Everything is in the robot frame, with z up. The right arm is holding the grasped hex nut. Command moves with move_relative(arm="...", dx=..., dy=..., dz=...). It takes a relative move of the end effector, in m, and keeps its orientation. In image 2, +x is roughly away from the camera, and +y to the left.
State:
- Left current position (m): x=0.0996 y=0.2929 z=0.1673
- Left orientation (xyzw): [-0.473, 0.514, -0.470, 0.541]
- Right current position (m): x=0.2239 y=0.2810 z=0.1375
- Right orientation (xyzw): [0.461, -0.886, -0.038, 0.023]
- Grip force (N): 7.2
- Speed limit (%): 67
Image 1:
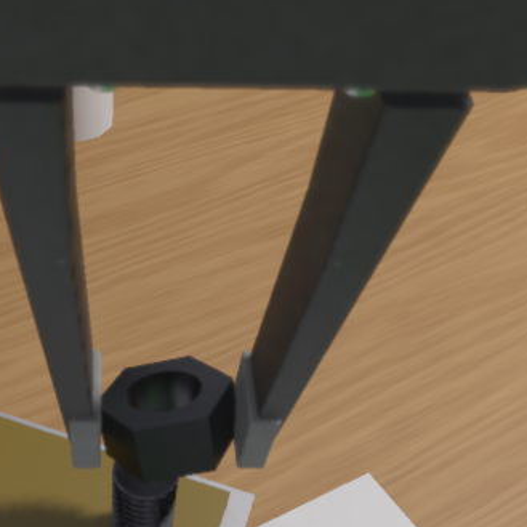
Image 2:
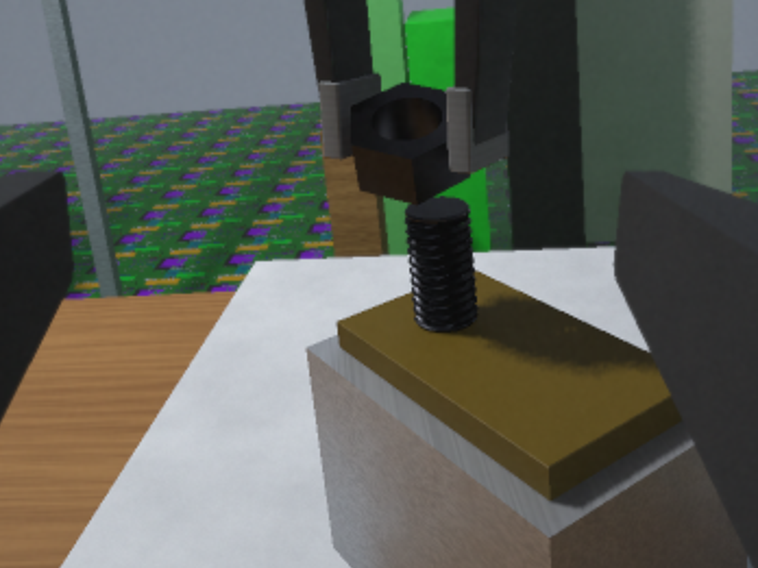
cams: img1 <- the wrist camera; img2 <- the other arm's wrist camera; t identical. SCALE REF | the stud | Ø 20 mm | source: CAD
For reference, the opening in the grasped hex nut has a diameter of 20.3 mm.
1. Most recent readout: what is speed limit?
67%
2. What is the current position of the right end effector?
x=0.2239 y=0.2810 z=0.1375
